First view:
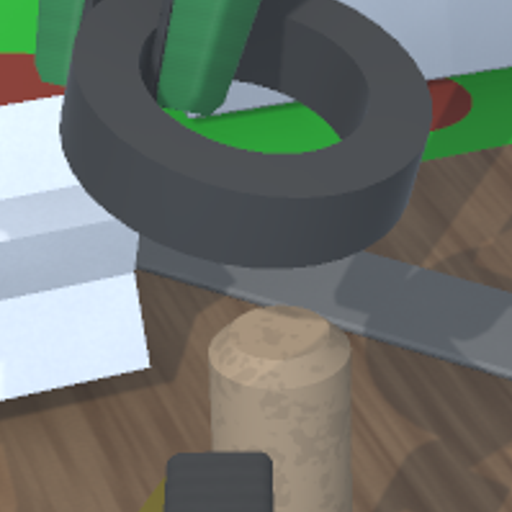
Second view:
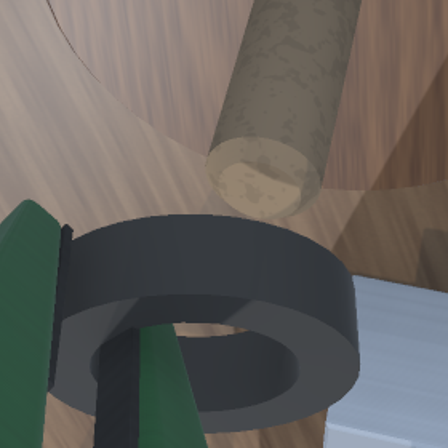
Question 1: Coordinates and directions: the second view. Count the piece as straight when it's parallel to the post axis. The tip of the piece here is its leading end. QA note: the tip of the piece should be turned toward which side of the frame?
Right
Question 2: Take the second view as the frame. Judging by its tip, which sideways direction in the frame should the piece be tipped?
Right
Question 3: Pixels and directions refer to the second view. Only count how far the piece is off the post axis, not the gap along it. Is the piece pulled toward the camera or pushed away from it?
pulled
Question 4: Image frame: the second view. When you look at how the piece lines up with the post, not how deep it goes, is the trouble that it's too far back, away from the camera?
No
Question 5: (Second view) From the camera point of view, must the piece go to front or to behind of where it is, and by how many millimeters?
To behind, 3 mm
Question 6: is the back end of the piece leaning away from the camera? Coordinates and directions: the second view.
yes
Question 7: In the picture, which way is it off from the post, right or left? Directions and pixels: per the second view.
left
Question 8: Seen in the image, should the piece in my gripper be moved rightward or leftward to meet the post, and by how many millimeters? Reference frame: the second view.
Rightward, 4 mm
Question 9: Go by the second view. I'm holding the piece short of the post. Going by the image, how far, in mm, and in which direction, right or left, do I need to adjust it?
4 mm, right
